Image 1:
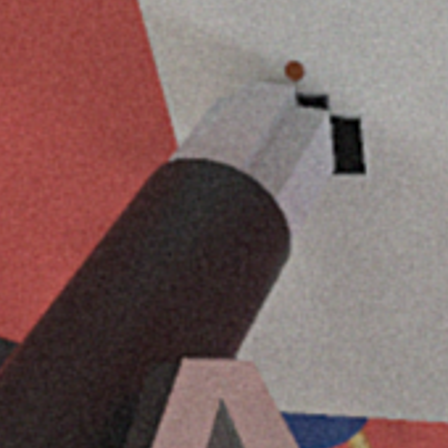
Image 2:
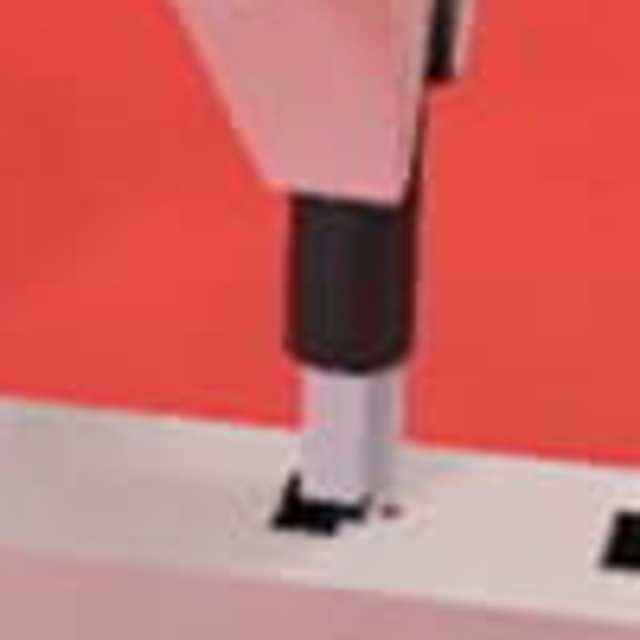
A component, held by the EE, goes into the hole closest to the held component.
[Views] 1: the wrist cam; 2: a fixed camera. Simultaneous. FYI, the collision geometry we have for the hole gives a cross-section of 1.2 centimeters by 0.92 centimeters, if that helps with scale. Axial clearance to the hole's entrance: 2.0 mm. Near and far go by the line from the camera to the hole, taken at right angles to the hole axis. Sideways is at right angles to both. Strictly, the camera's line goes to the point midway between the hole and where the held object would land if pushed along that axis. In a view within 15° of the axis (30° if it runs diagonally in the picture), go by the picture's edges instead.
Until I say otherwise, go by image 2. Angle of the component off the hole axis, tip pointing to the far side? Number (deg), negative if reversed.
-6.4
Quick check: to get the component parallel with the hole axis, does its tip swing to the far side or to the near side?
Far side
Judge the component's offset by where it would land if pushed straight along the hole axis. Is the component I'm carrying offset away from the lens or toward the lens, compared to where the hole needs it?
It's offset away from the lens.
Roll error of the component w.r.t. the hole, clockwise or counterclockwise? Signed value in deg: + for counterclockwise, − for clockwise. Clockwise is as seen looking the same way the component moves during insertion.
-2.6
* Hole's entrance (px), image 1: [307, 145]
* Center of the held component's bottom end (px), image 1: [277, 131]
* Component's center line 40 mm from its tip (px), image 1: [88, 423]
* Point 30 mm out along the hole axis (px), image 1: [230, 346]
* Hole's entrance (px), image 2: [313, 504]
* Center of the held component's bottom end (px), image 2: [343, 480]
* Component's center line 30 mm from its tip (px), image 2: [353, 219]
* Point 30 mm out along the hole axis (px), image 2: [313, 257]
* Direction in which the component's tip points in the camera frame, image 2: [-0.02, 0.94, 0.34]
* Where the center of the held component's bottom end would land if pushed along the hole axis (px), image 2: [343, 496]
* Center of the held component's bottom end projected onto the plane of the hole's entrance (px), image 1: [282, 120]
